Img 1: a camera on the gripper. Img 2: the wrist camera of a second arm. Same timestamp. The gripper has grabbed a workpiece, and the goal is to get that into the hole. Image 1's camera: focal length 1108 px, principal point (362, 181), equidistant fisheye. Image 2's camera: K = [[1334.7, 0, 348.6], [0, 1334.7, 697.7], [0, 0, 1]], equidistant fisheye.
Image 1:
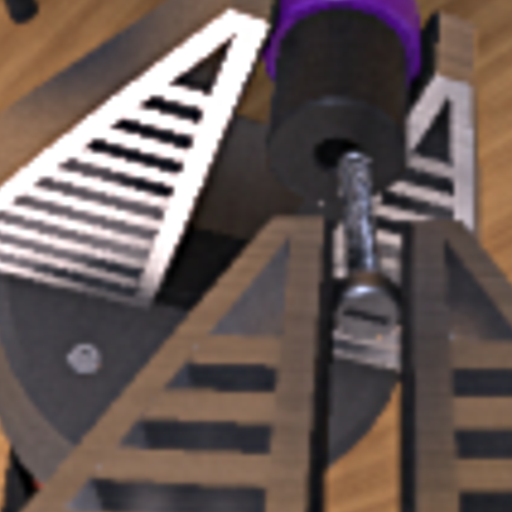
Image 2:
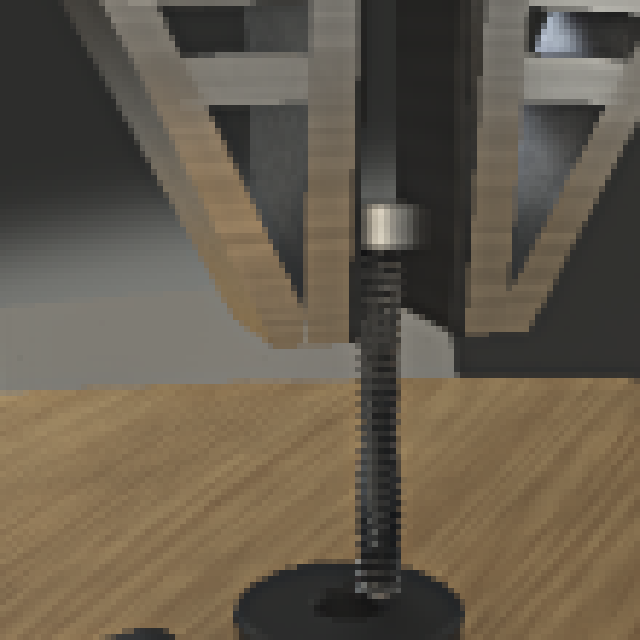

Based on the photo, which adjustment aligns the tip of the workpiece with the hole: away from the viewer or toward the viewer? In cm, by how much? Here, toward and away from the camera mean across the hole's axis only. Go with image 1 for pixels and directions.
0.05 cm toward
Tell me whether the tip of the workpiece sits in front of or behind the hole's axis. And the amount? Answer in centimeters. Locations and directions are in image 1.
0.05 cm behind
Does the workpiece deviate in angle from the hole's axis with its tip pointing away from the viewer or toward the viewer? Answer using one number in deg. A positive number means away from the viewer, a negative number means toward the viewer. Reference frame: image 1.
+11
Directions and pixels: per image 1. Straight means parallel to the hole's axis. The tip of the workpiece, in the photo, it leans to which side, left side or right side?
left
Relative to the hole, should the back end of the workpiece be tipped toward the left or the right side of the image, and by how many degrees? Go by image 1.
Toward the left side, 3 degrees
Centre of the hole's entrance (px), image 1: (336, 156)
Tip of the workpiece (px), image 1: (354, 164)
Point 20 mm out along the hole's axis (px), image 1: (329, 311)
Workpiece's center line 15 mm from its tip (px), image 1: (362, 254)
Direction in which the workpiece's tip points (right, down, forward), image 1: [-0.05, -0.54, 0.84]
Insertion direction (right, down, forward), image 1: [0.02, -0.69, 0.72]
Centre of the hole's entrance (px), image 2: (349, 602)
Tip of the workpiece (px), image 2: (379, 592)
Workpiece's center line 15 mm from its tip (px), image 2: (378, 347)
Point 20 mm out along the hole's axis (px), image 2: (349, 281)
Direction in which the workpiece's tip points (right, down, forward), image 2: [0.01, 0.96, 0.29]
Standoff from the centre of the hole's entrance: 0.06 cm
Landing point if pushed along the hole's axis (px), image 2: (379, 601)
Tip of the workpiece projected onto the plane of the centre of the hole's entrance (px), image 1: (354, 160)
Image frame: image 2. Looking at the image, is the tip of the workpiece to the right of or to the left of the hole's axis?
Right
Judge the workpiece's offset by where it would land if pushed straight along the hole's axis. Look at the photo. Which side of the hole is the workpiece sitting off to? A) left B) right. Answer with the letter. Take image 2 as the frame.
B
